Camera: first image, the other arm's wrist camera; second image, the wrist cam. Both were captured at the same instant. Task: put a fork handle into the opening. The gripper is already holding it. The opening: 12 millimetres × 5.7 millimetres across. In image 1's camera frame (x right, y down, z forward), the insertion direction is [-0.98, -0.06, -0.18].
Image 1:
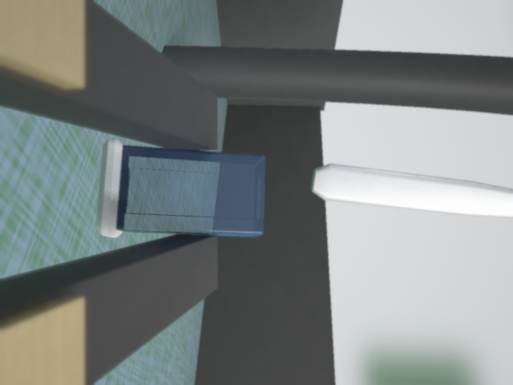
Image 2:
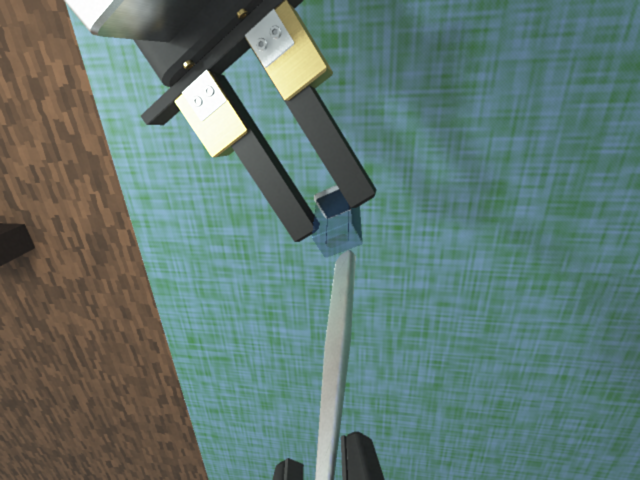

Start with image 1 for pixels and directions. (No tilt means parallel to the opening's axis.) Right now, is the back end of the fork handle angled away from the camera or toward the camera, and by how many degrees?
Toward the camera, 3 degrees

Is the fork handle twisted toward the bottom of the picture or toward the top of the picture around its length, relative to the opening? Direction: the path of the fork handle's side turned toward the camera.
down

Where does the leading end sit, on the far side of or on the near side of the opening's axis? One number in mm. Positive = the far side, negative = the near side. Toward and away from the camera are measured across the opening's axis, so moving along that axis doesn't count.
-1.1

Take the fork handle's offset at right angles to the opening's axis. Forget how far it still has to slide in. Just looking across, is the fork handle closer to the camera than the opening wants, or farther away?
closer

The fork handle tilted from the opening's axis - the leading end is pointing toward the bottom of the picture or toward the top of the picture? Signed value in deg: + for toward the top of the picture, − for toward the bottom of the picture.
3

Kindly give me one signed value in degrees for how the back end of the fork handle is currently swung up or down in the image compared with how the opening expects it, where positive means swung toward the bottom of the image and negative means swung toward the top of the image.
+3°

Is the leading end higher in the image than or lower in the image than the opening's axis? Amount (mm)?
5.8 mm higher

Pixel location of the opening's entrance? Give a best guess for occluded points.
(258, 197)

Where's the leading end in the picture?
(313, 180)

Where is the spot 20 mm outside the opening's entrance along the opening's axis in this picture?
(327, 201)

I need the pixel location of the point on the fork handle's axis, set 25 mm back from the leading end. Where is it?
(397, 190)

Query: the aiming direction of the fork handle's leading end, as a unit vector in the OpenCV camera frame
[-0.98, -0.11, -0.14]

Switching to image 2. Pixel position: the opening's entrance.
(337, 241)

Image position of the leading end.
(346, 254)

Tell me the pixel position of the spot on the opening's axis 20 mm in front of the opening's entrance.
(336, 268)

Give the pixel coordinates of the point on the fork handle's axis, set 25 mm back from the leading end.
(342, 295)

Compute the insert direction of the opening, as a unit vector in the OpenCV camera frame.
[0.05, -0.61, 0.79]

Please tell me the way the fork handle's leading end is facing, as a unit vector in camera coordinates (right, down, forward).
[0.12, -0.61, 0.79]

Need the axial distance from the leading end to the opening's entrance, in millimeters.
15.0

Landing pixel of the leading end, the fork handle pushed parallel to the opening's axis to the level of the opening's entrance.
(345, 234)

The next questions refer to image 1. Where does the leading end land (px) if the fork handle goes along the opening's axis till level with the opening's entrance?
(261, 176)

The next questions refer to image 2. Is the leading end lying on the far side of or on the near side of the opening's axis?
near side

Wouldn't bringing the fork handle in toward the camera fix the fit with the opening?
No
